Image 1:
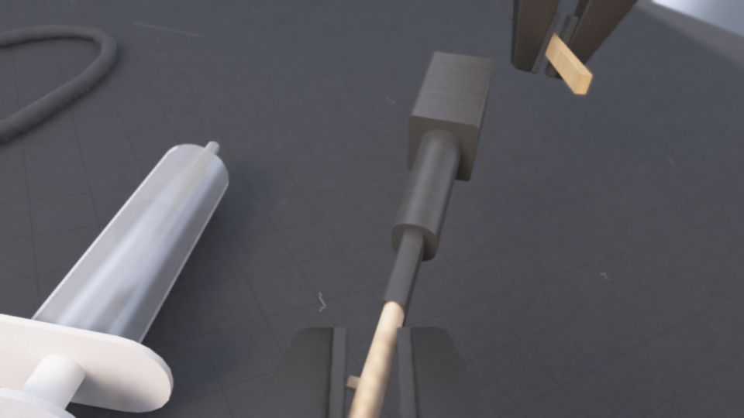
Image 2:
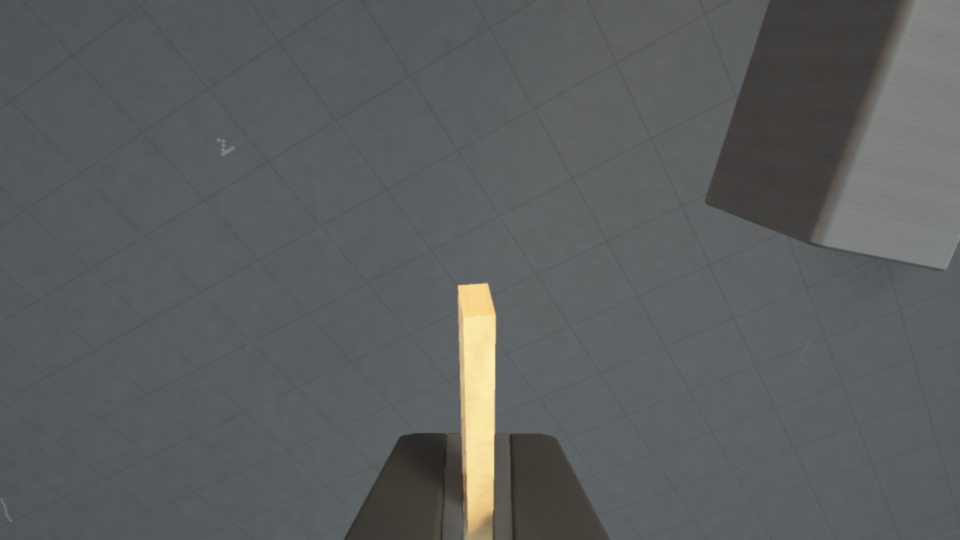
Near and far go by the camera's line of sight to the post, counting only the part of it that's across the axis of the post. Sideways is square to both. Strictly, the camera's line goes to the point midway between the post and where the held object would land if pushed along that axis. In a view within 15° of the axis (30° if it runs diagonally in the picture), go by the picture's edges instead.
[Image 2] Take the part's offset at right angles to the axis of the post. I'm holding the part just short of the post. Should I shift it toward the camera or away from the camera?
I should shift it toward the camera.
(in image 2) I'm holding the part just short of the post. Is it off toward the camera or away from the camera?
It's off away from the camera.
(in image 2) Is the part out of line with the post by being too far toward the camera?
No
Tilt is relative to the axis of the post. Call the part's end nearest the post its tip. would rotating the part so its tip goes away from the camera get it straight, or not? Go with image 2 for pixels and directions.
yes
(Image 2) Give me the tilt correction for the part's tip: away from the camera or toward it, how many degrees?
Away from the camera, 19.7°
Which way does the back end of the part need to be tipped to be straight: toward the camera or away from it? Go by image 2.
The back end needs to be tipped toward the camera.
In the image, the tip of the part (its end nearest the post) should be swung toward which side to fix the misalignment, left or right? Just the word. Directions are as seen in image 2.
right
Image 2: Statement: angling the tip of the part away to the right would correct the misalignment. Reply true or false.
true
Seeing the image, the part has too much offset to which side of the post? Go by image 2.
The right
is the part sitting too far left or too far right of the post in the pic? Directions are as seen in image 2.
too far right
